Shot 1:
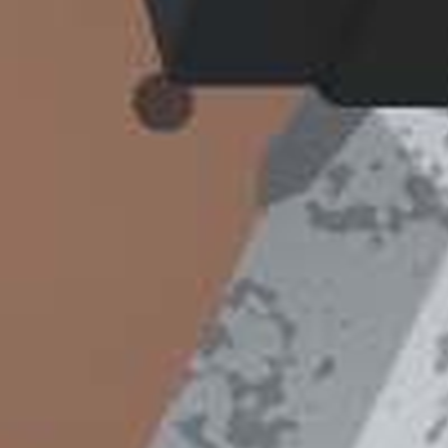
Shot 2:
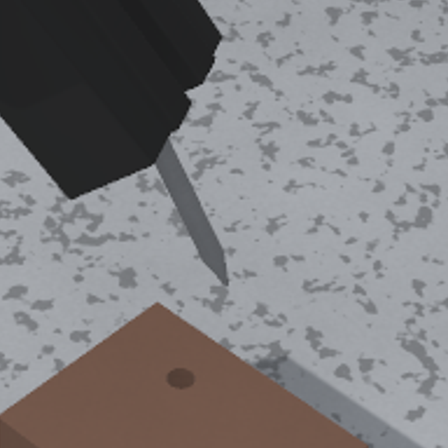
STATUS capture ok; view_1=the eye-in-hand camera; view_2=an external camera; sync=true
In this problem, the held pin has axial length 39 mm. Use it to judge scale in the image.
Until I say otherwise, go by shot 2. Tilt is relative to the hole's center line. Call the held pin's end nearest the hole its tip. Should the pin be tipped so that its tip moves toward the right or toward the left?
Its tip should move toward the left.
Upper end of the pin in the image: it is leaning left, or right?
left
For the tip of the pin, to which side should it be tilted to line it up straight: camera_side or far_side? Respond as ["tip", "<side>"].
["tip", "far_side"]
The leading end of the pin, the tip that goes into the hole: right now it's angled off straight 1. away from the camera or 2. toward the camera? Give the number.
2
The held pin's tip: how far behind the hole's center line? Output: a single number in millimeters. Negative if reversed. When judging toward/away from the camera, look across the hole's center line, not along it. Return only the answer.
-1.7
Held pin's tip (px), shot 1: [258, 205]
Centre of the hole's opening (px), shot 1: [163, 102]
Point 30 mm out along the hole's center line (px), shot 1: [348, 90]
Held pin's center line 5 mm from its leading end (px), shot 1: [291, 162]
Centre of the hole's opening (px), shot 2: [180, 378]
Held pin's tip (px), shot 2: [227, 285]
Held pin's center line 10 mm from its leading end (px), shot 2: [194, 217]
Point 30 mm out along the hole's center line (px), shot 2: [184, 193]
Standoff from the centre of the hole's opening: 17.4 mm
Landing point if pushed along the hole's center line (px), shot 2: [224, 390]
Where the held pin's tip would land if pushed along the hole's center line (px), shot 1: [161, 198]
